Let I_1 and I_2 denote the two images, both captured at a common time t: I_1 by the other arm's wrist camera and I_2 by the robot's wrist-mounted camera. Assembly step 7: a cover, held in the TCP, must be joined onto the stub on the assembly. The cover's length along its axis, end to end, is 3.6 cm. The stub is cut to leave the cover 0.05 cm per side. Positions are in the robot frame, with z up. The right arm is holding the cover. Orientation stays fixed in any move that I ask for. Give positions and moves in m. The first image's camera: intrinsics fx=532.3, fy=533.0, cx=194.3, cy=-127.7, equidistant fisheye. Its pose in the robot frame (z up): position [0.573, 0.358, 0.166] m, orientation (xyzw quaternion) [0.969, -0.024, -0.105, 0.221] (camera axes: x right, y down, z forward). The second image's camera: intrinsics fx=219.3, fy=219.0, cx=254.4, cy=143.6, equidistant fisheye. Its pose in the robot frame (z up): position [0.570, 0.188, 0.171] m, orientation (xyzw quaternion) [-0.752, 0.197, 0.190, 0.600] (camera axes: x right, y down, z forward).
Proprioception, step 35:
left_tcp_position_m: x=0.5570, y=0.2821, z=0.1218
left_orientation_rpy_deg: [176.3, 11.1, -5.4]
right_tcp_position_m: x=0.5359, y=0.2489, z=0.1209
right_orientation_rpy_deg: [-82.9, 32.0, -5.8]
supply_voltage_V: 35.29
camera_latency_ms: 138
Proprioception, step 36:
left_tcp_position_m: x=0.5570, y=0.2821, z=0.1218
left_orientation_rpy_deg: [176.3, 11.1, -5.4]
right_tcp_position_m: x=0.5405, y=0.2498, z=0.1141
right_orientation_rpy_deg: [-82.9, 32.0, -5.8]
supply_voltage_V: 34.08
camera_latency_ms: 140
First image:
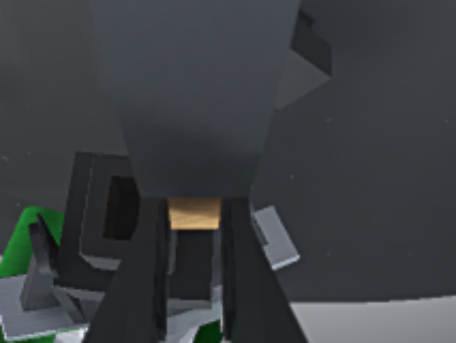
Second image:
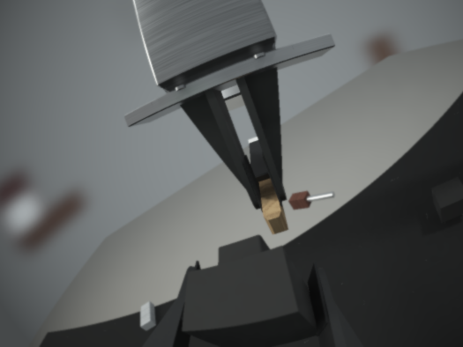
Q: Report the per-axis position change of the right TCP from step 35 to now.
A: x=0.0046, y=0.0009, z=-0.0068
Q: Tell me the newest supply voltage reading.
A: 34.08 V
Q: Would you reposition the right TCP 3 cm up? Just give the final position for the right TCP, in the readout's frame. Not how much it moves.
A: x=0.5405, y=0.2498, z=0.1441
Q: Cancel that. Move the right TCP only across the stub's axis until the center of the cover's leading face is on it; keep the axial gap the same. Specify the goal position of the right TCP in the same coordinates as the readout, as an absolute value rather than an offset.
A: x=0.5537, y=0.2484, z=0.1125
